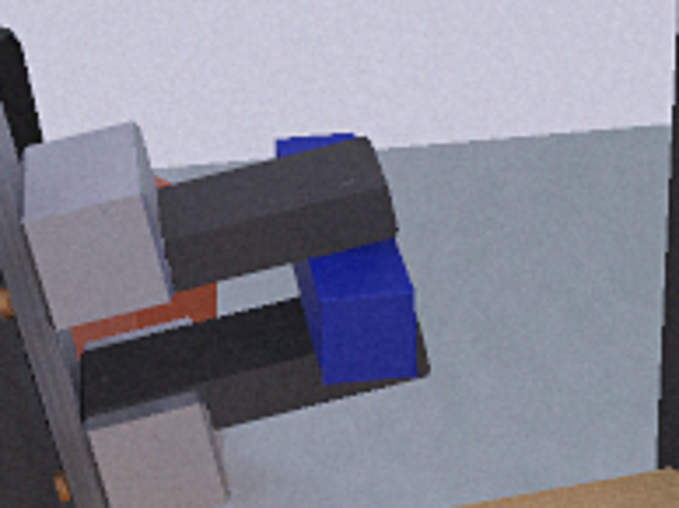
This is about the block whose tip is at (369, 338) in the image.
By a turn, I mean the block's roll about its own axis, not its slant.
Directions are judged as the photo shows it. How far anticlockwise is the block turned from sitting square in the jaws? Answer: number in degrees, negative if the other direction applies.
-10
